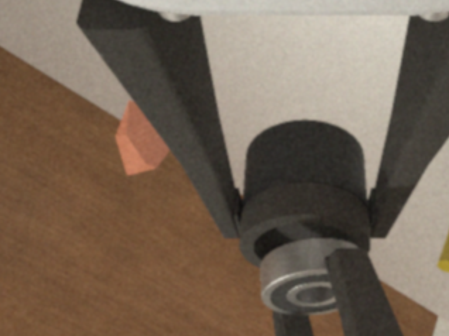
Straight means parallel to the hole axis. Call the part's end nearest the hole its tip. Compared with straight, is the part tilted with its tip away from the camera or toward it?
It's tilted with its tip away from the camera.

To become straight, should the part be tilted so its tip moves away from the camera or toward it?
It should be tilted so its tip moves toward the camera.

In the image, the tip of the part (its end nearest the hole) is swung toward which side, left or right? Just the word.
left

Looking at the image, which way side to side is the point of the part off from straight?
Left

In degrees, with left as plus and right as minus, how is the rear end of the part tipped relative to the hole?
-5°

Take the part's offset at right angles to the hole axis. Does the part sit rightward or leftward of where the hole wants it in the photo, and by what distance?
Rightward, 2.5 mm

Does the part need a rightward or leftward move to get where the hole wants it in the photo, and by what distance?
Leftward, 2.5 mm

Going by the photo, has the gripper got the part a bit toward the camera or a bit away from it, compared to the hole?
A bit toward the camera, 2.7 mm.

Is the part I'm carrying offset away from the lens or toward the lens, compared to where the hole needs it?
It's offset toward the lens.

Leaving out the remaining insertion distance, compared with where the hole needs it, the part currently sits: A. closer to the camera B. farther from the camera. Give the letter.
A
